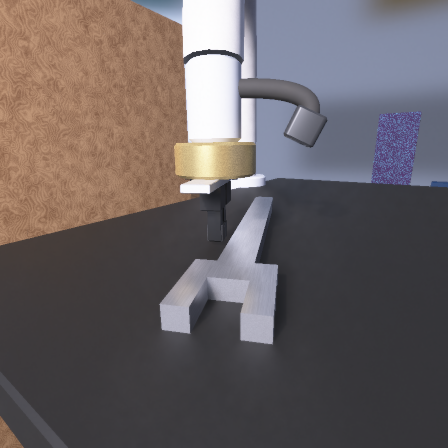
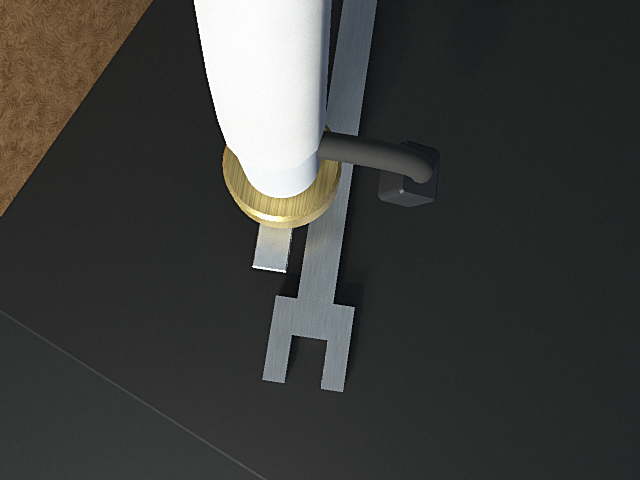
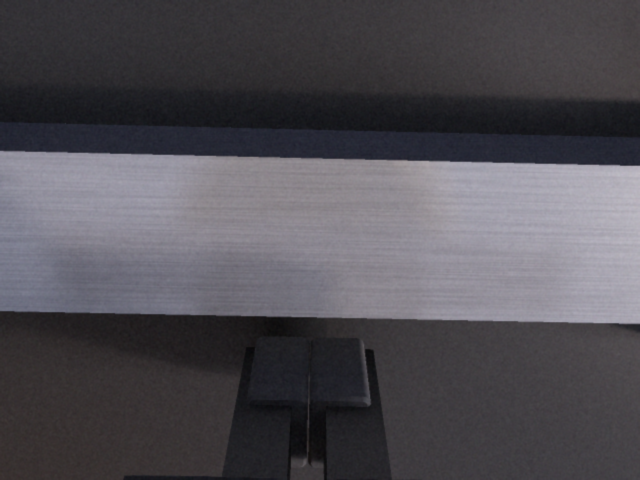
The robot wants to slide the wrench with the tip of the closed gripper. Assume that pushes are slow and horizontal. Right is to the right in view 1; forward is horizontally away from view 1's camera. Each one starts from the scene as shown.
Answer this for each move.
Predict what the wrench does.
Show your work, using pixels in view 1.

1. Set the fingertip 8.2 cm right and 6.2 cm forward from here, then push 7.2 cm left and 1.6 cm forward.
Center of mass: [250, 235]
Path: [292, 220] to [227, 217]
Looking along the push, its line passes 7.2 cm right of the center of mass.
Pushing on the right turns it counterclockwise.
Answer: It slides, and turns counterclockwise by about 20° (seen from above).

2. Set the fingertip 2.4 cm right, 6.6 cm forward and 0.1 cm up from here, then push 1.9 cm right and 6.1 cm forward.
Center of mass: [250, 235]
Path: [240, 218] to [252, 206]
Looking along the push, its line passes 2.6 cm left of the center of mass.
The fingertip meets that side 85° from head-on, so it slides along it, and the force ends up near the center of mass.
Answer: It slides along with almost no turn.

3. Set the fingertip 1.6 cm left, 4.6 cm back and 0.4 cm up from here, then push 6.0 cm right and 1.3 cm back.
Center of mass: [250, 235]
Path: [195, 253] to [278, 259]
Looking along the push, its line passes 5.3 cm right of the center of mass.
Pushing on the right turns it counterclockwise.
Answer: It slides, and turns counterclockwise by about 15° (seen from above).

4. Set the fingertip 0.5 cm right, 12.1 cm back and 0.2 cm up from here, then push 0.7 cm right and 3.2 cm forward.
Center of mass: [250, 235]
Path: [221, 312] to [233, 281]
Looking along the push, its line passes 0.1 cm right of the center of mass.
That leaves almost no lever to turn it.
Answer: It slides along with almost no turn.

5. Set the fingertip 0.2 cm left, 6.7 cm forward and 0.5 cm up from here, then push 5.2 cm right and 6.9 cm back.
Center of mass: [250, 235]
Path: [217, 215] to [273, 233]
Looking along the push, its line passes 1.6 cm left of the center of mass.
Pushing on the left turns it clockwise.
Answer: It slides, and turns clockwise by about 15° (seen from above).

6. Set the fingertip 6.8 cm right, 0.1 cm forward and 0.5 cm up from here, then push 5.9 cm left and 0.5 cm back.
Center of mass: [250, 235]
Path: [292, 231] to [227, 234]
Looking along the push, its line passes 0.1 cm left of the center of mass.
That leaves almost no lever to turn it.
Answer: It slides along with almost no turn.
